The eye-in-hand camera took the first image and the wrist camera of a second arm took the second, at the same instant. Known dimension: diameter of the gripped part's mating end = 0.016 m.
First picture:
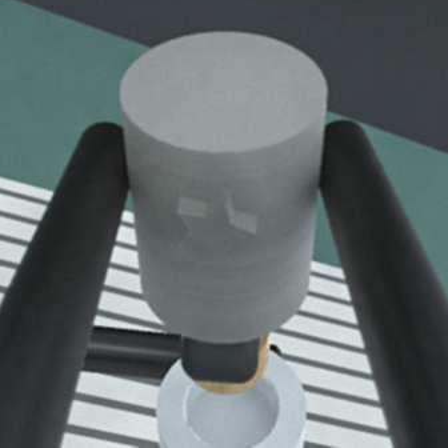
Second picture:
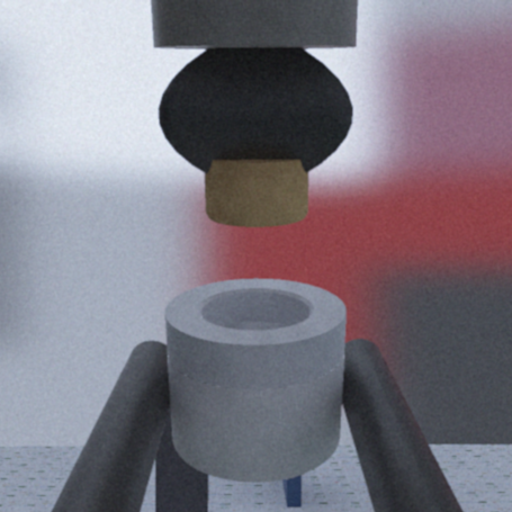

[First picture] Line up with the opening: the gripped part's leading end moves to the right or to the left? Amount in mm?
1.0 mm right
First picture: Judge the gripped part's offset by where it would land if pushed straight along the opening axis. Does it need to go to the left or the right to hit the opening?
right
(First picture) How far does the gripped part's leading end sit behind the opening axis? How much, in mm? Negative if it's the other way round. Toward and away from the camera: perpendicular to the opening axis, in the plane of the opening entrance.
-0.2
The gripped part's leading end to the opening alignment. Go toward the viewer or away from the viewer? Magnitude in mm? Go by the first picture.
0.2 mm away
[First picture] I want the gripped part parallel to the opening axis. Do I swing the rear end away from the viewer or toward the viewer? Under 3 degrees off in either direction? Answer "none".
none
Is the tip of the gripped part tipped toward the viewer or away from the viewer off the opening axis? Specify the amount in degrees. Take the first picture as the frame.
0 degrees
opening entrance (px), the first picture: (231, 404)
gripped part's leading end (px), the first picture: (225, 357)
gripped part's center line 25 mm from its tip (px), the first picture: (225, 267)
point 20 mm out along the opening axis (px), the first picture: (230, 343)
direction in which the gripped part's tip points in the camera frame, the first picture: [0.00, 0.81, 0.58]
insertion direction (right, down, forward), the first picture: [0.00, 0.81, 0.59]
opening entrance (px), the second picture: (255, 307)
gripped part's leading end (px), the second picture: (257, 215)
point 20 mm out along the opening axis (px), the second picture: (254, 187)
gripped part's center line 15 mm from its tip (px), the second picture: (255, 115)
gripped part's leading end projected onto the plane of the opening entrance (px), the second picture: (257, 309)
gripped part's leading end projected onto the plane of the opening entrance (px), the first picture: (226, 405)
